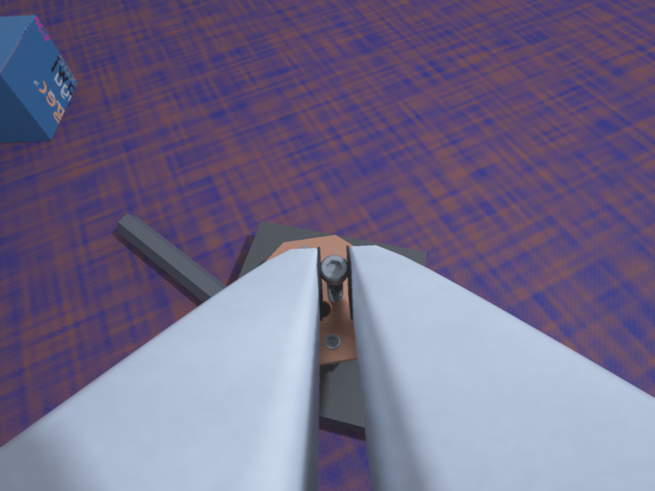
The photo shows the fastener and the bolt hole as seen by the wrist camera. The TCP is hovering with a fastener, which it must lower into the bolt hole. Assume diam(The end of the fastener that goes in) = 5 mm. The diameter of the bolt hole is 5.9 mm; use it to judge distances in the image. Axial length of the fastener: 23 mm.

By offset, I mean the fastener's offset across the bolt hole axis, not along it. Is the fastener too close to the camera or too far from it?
Too far

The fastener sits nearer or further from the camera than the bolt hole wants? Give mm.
Further, 3 mm.

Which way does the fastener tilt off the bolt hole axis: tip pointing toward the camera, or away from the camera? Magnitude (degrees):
7° away

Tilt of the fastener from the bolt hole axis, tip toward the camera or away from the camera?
Away
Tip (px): (335, 295)
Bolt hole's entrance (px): (321, 308)
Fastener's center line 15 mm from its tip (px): (334, 278)
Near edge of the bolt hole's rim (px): (322, 316)
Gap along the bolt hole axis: 2 mm
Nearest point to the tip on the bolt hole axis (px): (321, 305)
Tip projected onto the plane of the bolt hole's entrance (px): (335, 297)
